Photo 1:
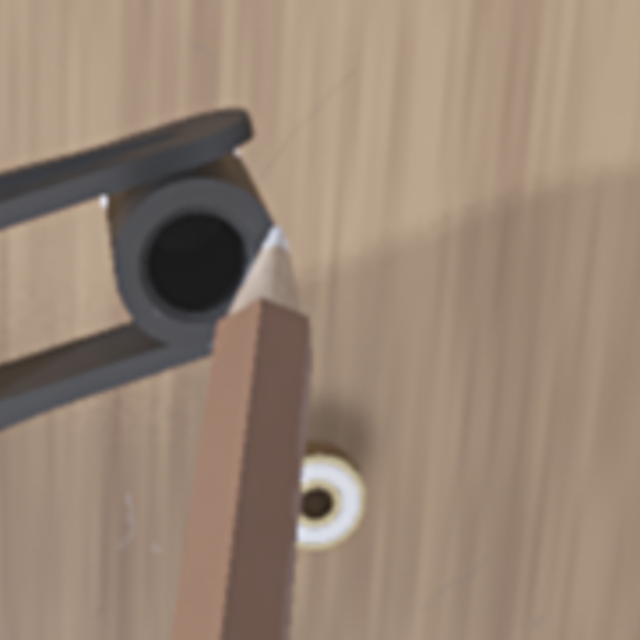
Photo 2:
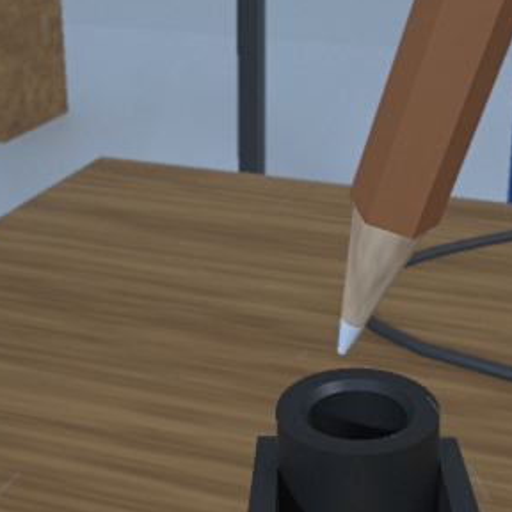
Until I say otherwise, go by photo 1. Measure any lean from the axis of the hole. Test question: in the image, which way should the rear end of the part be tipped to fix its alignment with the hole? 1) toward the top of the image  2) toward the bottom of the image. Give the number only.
1
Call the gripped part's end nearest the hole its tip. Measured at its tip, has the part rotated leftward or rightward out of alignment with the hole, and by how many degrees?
Rightward, 7.8°
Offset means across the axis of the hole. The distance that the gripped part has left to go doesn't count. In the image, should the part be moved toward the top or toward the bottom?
Bottom
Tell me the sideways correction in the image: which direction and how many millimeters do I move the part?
Left, 7.7 mm
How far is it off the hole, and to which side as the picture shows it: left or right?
7.7 mm to the right
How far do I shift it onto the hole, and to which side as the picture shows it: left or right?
7.7 mm to the left
